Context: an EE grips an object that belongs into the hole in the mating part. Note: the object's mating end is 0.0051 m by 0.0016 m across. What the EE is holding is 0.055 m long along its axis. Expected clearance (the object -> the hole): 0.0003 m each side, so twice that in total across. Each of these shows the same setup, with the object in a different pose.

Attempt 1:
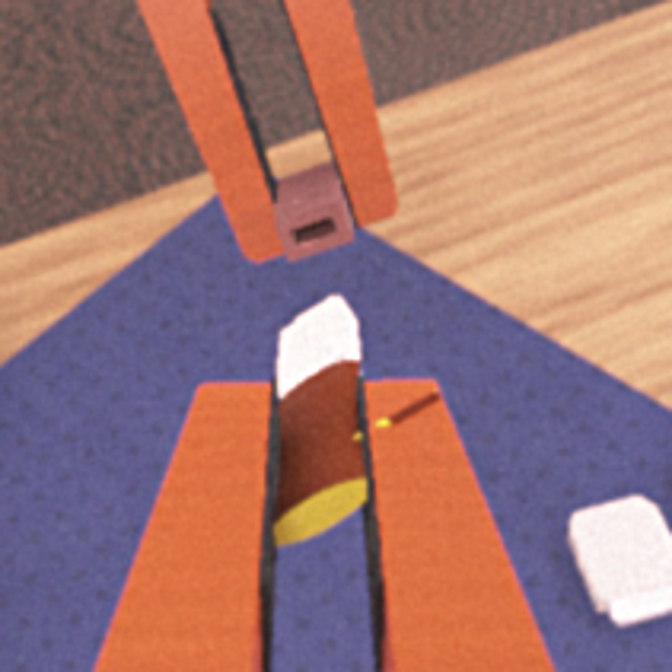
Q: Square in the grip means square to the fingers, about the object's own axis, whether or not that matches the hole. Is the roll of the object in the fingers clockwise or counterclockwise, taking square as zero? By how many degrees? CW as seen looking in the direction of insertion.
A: 31° counterclockwise

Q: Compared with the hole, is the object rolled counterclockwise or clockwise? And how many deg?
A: 13° counterclockwise

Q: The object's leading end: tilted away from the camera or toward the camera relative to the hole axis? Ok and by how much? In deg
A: 4° away
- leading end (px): [318, 313]

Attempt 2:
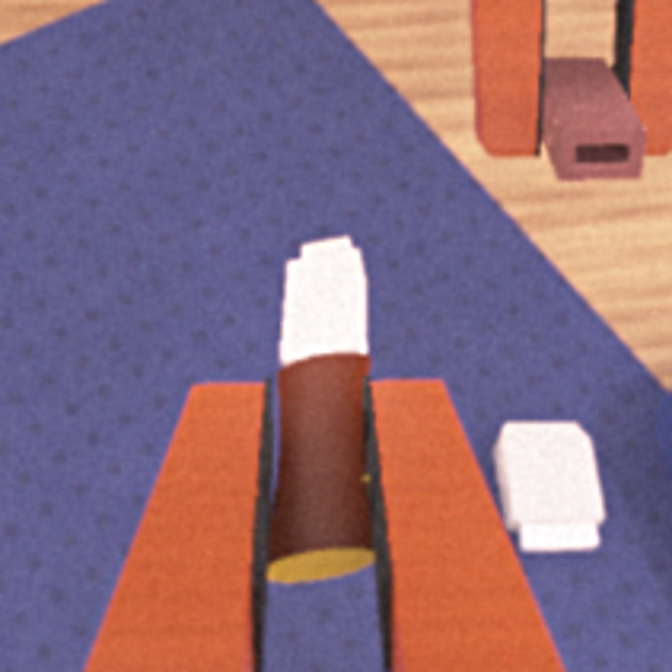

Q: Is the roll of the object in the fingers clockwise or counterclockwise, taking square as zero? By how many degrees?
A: 12° counterclockwise

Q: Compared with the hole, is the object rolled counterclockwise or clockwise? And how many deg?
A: 12° counterclockwise
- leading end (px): [327, 247]

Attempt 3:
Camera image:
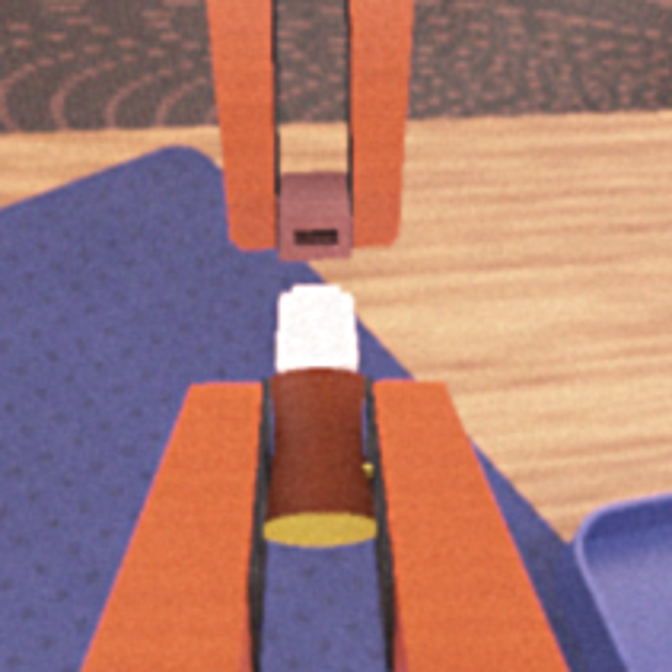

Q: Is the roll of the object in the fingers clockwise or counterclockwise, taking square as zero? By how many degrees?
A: 0°

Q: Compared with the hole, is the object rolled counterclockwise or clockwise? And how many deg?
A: 0°

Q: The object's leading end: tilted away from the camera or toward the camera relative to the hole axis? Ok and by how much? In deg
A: 0°
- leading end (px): [316, 293]

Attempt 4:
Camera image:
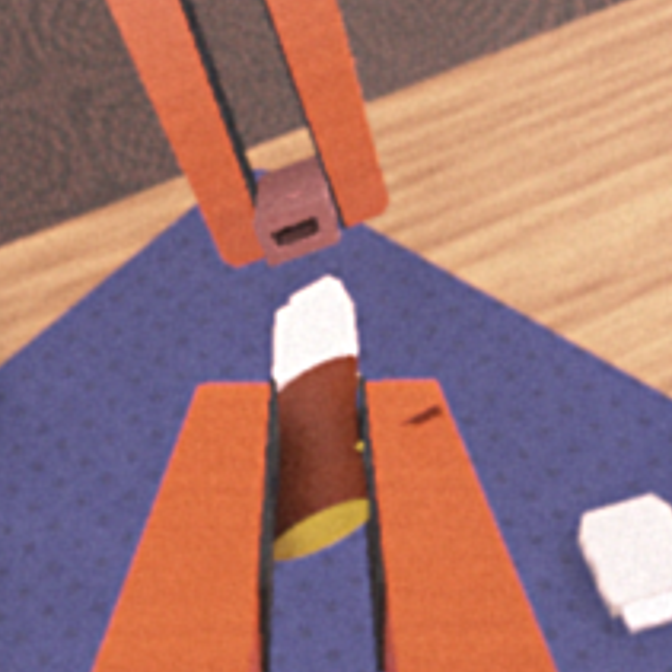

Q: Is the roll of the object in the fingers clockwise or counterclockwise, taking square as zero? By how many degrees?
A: 30° counterclockwise

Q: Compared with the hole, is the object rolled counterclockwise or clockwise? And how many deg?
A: 10° counterclockwise

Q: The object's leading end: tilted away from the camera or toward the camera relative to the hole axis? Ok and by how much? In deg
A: 0°
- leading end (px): [313, 292]

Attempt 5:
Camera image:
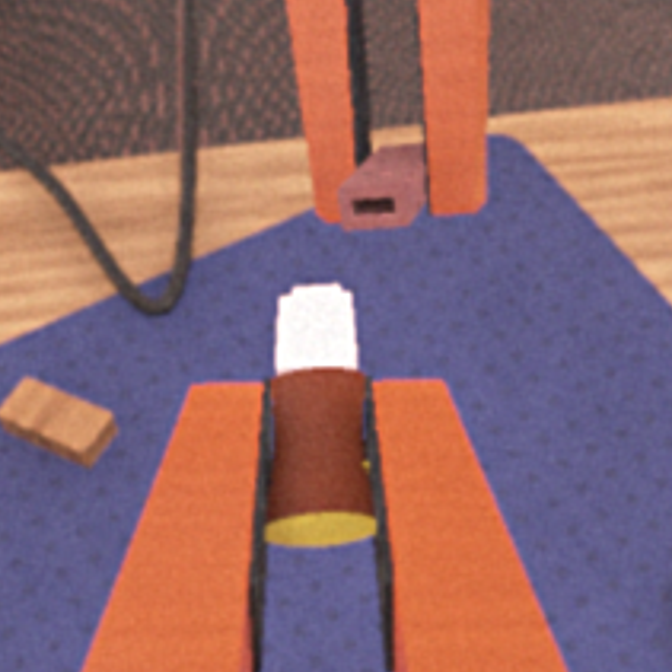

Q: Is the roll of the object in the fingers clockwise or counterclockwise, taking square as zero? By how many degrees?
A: 4° counterclockwise

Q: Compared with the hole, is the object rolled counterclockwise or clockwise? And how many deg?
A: 4° clockwise
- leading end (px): [315, 293]

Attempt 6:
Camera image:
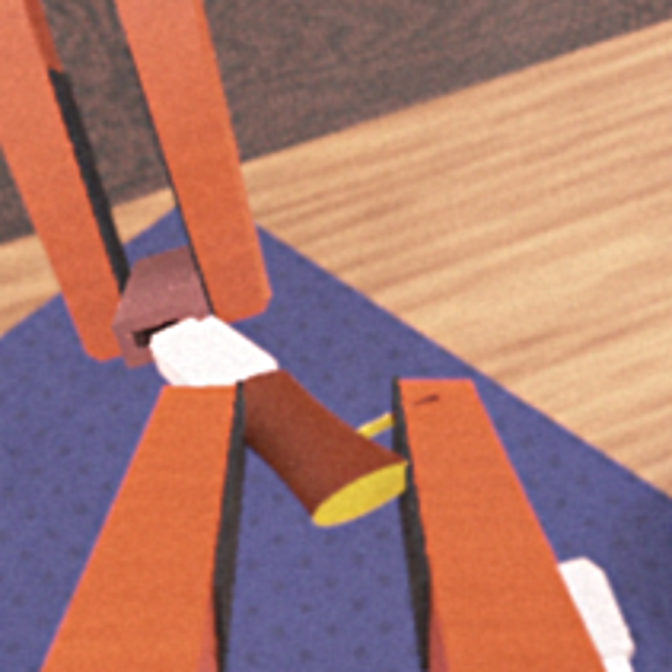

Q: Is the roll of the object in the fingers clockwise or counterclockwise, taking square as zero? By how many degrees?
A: 19° counterclockwise

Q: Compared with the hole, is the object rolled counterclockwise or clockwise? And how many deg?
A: 1° counterclockwise

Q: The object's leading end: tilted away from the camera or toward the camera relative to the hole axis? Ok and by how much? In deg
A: 13° away
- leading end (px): [174, 333]
